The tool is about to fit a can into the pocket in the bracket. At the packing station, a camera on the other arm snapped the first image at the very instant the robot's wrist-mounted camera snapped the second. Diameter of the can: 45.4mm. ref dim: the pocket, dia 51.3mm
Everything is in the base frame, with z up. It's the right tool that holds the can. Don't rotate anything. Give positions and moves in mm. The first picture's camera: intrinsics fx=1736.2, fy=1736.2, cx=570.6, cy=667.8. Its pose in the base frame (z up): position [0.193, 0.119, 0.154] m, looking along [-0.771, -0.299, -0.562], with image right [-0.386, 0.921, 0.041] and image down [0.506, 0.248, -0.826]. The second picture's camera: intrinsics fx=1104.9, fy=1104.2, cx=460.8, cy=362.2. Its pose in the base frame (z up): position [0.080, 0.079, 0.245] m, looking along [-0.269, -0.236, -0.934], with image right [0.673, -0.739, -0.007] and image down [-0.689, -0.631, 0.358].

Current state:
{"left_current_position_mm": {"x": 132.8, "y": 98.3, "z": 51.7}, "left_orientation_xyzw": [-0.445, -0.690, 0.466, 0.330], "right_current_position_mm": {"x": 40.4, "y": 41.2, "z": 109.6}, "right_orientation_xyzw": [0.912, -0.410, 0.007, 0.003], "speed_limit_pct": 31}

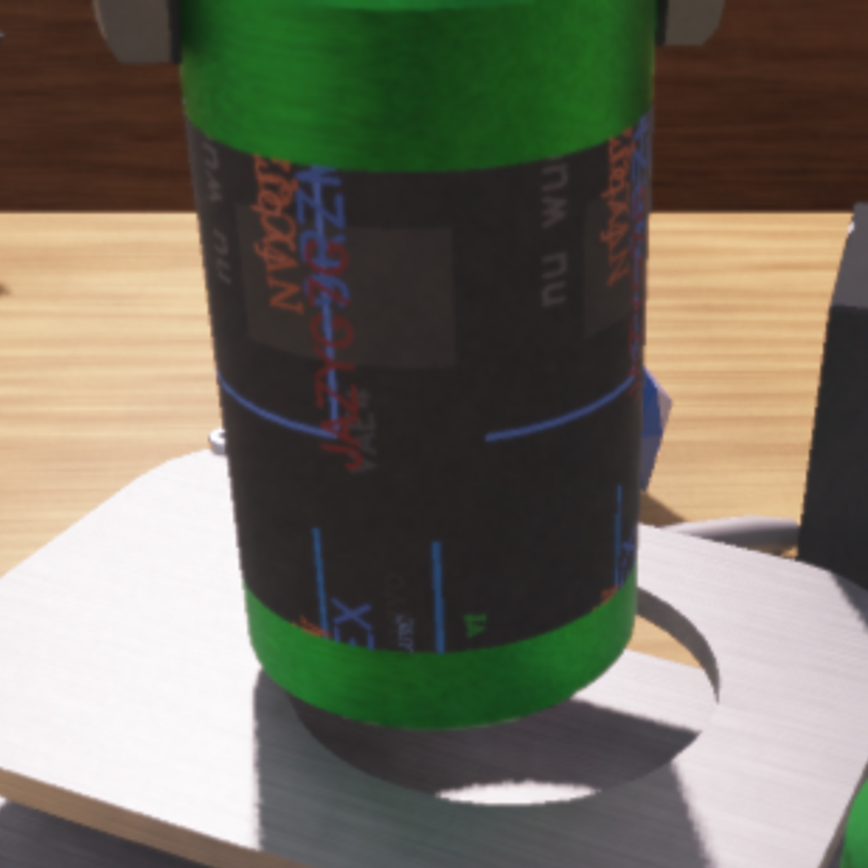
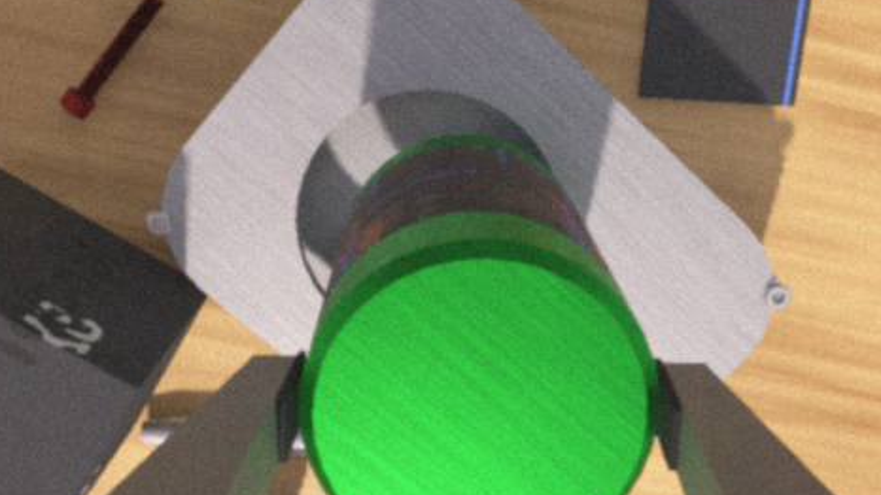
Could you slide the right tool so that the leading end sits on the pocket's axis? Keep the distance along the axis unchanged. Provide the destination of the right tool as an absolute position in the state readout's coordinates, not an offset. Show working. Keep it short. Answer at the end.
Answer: Now at {"x": 40.4, "y": 41.2, "z": 109.6}
Move by {"x": -1.2, "y": 7.5, "z": 0.0}
x: 40.4 - 1.2 = 39.2
y: 41.2 + 7.5 = 48.7
z: 109.6 + 0.0 = 109.6
So: {"x": 39.2, "y": 48.7, "z": 109.6}

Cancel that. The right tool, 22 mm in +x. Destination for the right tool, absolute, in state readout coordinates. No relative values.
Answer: {"x": 62.4, "y": 41.2, "z": 109.6}
